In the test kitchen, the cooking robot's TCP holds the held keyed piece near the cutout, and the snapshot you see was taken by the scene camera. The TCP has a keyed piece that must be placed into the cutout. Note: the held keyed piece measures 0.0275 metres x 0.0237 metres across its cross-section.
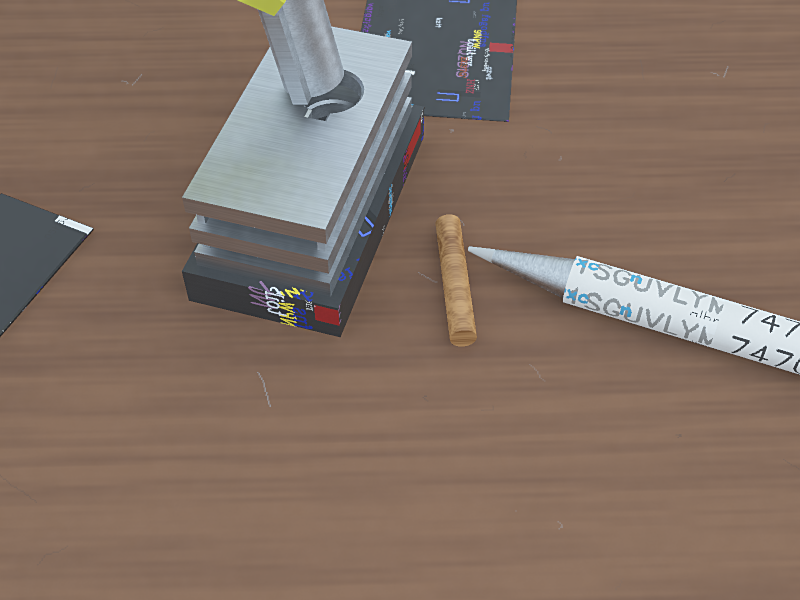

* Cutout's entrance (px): (330, 90)
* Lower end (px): (313, 78)
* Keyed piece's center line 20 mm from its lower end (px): (300, 34)
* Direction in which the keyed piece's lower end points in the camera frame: [0.20, 0.67, 0.72]
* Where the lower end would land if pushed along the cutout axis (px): (314, 87)

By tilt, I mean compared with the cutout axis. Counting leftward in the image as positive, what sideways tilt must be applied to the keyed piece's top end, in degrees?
-10.8°

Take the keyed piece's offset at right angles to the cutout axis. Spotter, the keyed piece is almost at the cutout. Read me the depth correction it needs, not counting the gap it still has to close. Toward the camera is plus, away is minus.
+2.1 mm

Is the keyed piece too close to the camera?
No.

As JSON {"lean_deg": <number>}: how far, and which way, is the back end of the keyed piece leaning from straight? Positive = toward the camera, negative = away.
{"lean_deg": -5.2}

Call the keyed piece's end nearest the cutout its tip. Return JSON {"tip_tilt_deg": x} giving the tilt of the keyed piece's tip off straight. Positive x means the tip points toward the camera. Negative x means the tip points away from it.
{"tip_tilt_deg": 5.2}
